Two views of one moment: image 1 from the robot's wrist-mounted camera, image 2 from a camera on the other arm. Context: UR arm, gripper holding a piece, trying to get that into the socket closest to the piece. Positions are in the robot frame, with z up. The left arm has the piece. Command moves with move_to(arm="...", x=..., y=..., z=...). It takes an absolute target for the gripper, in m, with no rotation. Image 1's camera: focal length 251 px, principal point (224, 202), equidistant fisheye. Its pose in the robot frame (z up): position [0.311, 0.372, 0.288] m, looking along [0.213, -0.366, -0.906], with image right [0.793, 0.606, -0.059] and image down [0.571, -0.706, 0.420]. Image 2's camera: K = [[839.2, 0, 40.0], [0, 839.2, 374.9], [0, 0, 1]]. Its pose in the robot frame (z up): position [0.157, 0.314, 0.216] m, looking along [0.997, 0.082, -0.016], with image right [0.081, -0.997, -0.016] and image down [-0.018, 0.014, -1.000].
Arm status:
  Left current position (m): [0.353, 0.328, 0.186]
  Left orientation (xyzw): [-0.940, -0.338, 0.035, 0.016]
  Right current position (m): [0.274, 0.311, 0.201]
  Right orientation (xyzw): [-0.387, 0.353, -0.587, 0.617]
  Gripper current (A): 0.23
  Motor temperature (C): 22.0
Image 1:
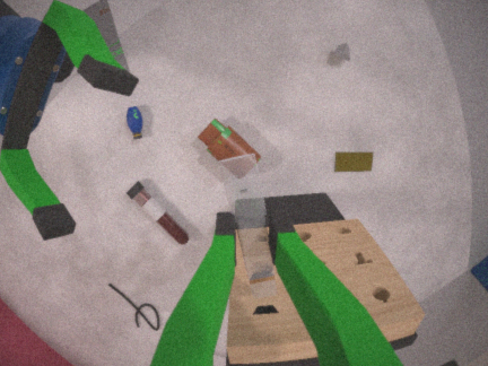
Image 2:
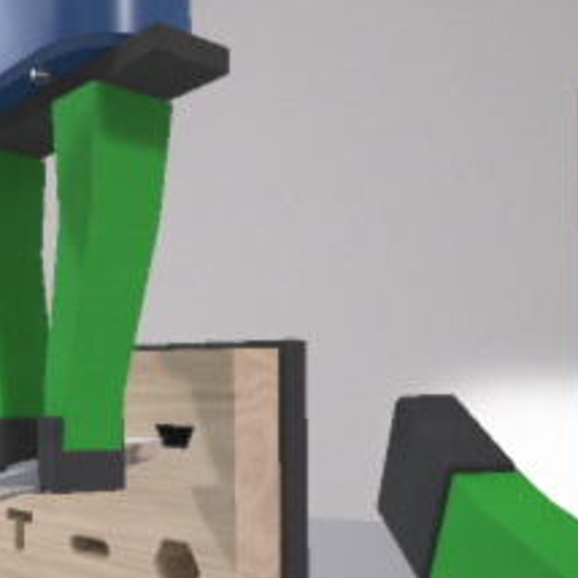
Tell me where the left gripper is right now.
[0.353, 0.328, 0.186]
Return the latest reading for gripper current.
0.23 A
